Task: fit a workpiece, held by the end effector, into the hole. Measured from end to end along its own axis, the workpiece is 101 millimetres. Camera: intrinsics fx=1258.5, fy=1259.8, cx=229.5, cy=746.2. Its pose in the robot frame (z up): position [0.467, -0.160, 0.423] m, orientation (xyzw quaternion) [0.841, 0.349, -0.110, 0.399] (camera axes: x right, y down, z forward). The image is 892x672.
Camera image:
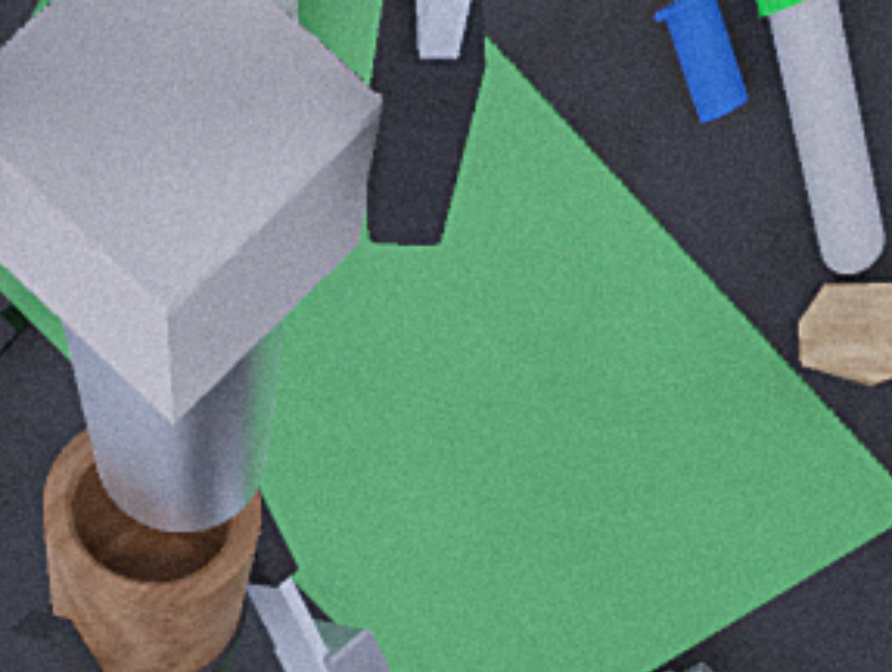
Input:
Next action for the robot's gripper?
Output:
Tilt the workpiece's rear end 3 degrees to the right and 11 degrees further from the camera, pivoting on its tip. Move the workpiece 5 mm to the left. Then slide it straight in.
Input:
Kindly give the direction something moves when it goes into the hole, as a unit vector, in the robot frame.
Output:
[0.24, -0.89, -0.39]
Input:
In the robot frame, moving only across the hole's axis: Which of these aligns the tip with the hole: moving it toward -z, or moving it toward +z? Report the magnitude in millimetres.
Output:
+z, 2 mm
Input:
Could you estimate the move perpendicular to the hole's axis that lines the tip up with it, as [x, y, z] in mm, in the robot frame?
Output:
[-3.6, -1.9, 2.2]
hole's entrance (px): x=153, y=506
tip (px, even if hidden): x=181, y=453
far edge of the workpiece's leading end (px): x=186, y=382
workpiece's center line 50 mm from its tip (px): x=175, y=326
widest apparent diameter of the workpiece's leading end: 149 px
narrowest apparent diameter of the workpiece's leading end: 142 px
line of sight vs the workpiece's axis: 21 degrees
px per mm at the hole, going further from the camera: 4.5
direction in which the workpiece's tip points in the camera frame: [-0.02, 0.14, 0.99]
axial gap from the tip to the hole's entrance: 20 mm
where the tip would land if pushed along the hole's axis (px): x=176, y=507
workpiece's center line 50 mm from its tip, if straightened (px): x=200, y=269
